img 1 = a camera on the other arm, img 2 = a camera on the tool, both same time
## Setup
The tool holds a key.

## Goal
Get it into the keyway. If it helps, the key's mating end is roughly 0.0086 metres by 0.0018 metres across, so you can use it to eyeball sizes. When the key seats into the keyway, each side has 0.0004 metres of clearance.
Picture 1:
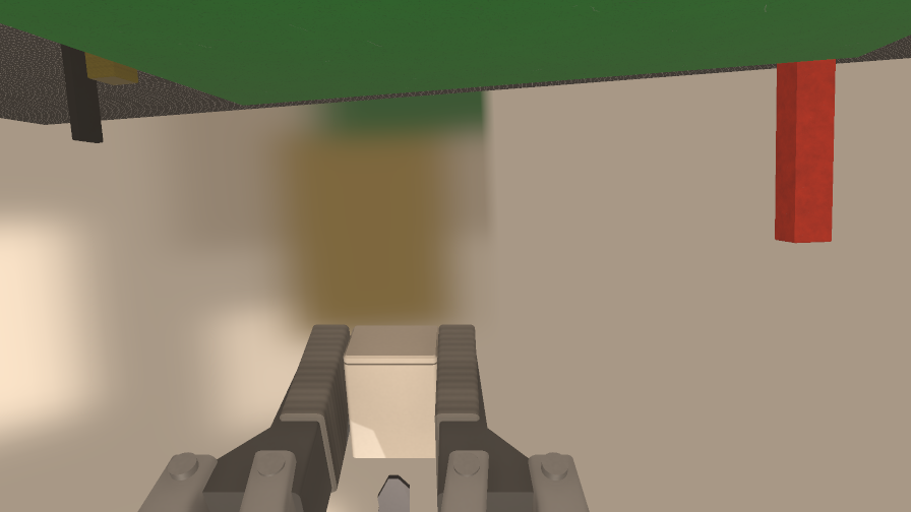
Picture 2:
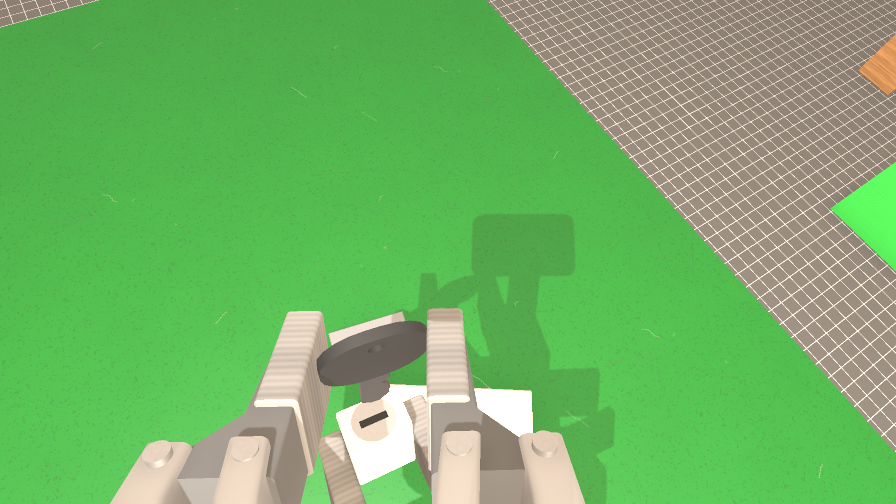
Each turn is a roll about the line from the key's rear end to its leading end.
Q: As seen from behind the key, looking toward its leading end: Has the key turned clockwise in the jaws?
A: no

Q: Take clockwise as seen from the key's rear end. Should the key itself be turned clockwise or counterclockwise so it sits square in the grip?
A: clockwise

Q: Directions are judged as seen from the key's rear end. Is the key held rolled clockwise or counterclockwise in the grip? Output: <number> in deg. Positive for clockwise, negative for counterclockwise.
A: -20
